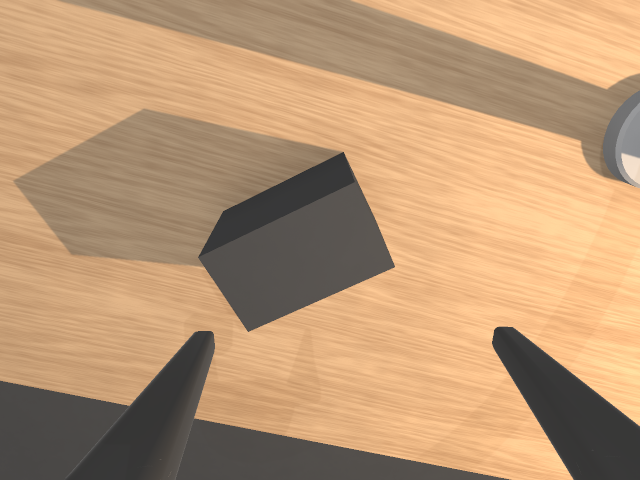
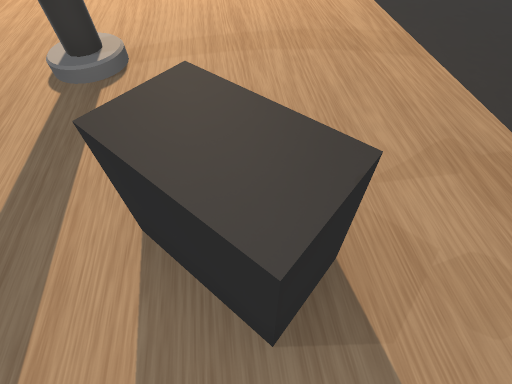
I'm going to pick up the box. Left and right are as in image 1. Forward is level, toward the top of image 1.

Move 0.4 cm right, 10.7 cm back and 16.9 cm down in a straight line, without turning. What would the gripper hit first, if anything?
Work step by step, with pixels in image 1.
Path of the gripper's tip: [354, 338] to [332, 322]
Height above the table: 28.2 cm to 11.2 cm
Nothing is in the way.
Answer: Nothing
